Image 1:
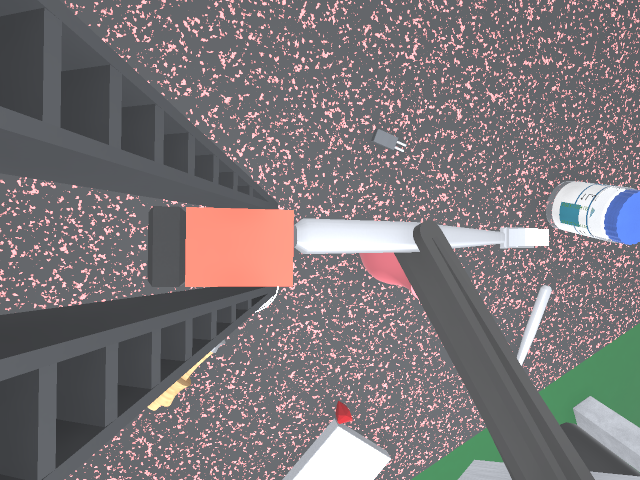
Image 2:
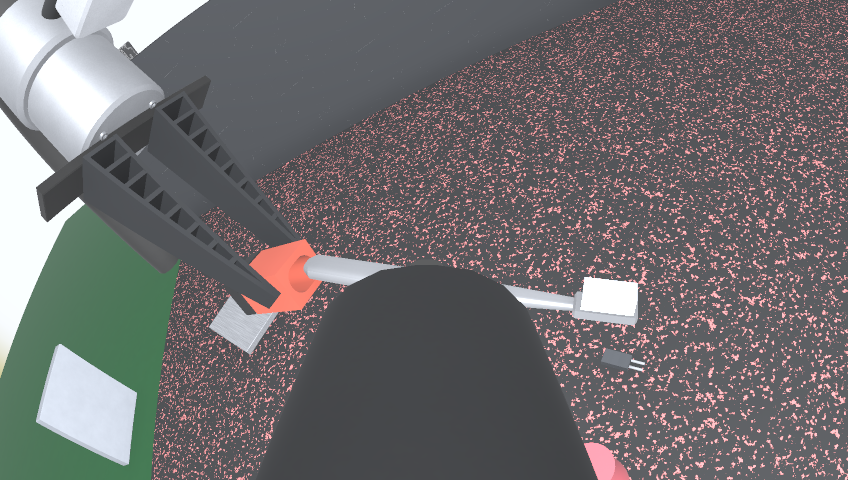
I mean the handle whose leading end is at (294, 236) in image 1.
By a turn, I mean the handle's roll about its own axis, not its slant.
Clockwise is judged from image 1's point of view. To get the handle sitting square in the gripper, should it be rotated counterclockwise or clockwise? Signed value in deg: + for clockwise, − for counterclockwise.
-20

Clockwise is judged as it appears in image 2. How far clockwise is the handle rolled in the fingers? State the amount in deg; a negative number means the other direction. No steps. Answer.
-20

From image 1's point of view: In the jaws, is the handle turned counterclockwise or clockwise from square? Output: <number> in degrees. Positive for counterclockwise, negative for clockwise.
-20
